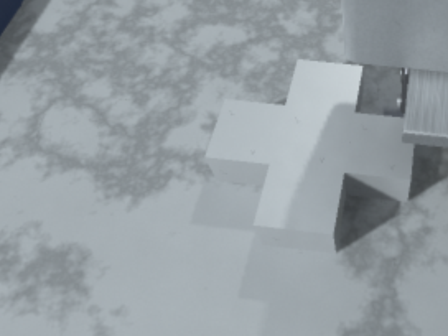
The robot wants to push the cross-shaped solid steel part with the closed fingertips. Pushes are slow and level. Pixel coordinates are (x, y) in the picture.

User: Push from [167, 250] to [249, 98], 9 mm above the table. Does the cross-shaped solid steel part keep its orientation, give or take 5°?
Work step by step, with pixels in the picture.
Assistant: In the picture, it goes mostly up.
The center of mass is at [315, 150].
The push's line passes left of the center of mass.
Pushing up, left of the center of mass, turns it clockwise.
Answer: No.
